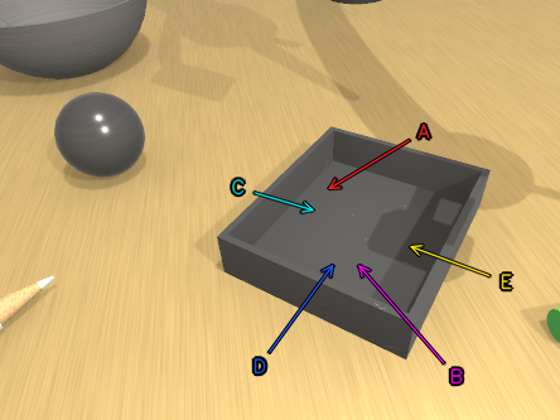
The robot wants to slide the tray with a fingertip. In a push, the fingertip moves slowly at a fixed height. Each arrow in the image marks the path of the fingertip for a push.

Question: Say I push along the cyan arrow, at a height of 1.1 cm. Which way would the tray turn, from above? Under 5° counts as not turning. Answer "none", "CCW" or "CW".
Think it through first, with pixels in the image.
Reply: The push goes from (254, 192) to (312, 210).
In the image, it goes mostly right.
The center of mass is at (360, 226).
The push's line passes through the center of mass.
Pushing right, through the center of mass, slides it with almost no turn.
Answer: none
